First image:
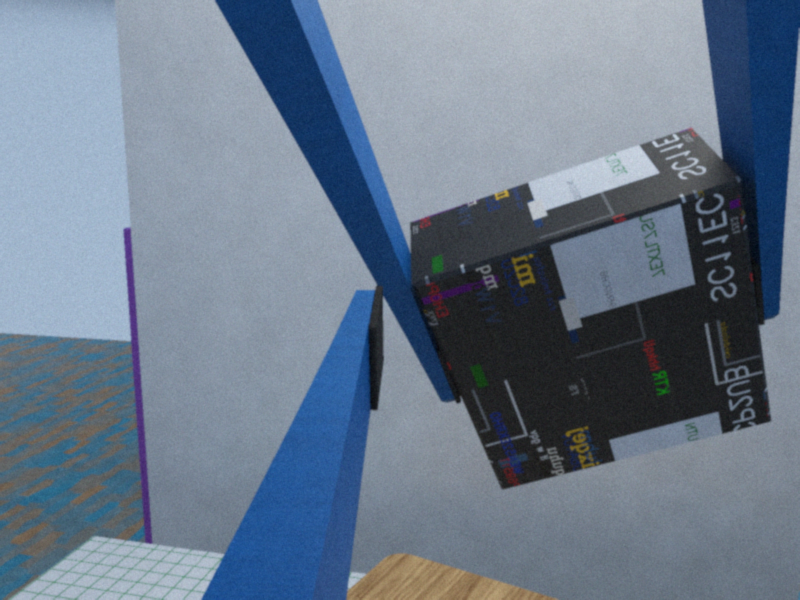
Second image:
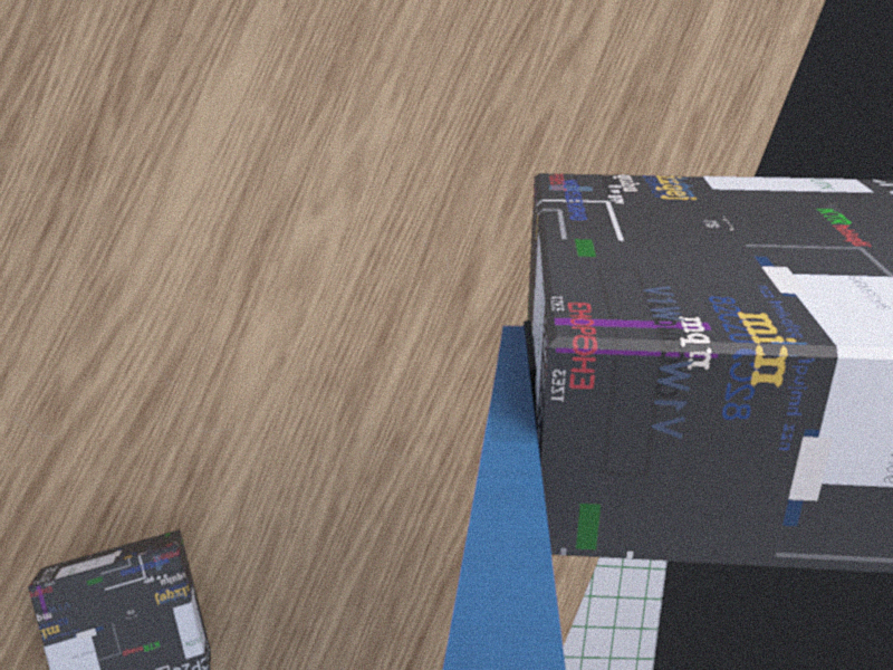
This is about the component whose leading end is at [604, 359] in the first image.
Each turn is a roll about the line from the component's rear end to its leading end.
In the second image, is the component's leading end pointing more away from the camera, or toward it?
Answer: Away
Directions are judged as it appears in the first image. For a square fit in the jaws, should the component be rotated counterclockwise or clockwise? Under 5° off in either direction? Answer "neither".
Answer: neither
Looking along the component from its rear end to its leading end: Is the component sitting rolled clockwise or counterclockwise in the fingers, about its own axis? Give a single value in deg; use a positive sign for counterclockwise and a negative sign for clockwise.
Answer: -2
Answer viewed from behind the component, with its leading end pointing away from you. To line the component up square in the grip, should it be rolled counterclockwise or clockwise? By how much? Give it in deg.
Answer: 2° counterclockwise
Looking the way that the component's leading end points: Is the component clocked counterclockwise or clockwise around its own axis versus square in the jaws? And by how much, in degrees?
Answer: 2° clockwise
